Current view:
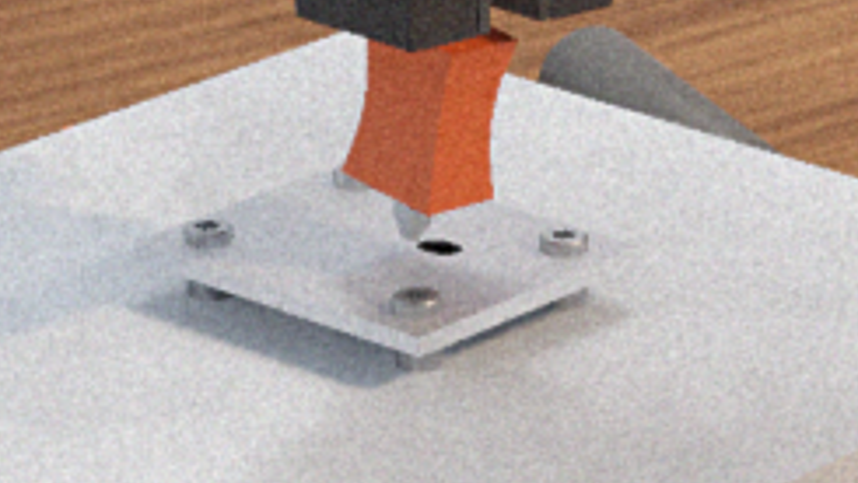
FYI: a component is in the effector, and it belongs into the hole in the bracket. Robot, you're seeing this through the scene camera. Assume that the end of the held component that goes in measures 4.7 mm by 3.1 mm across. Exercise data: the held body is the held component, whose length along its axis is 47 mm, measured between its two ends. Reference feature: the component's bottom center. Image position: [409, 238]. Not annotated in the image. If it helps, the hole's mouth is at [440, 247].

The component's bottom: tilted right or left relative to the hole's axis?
Left
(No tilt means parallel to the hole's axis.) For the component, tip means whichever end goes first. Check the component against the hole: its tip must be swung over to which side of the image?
Right
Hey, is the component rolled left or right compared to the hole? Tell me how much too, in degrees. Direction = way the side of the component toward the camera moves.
Unclear from this view: somewhere between 32° left and 4° right. I'd look again from closer, or from another side.
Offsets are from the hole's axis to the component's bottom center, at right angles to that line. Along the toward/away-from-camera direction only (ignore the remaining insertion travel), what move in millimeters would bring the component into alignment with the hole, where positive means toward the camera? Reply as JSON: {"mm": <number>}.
{"mm": -2}
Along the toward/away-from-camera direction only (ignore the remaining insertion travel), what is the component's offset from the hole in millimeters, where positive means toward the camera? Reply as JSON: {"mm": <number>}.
{"mm": 2}
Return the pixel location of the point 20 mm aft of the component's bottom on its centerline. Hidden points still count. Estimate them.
[435, 63]
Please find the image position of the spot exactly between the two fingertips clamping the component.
[455, 10]
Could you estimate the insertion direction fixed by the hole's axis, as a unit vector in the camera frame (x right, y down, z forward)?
[-0.03, 0.90, 0.44]
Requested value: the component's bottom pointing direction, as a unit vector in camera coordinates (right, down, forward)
[-0.20, 0.87, 0.44]
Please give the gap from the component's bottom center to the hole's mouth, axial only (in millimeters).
2 mm
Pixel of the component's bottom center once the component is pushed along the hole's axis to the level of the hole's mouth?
[410, 256]
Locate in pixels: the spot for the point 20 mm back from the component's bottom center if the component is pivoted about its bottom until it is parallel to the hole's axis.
[402, 59]
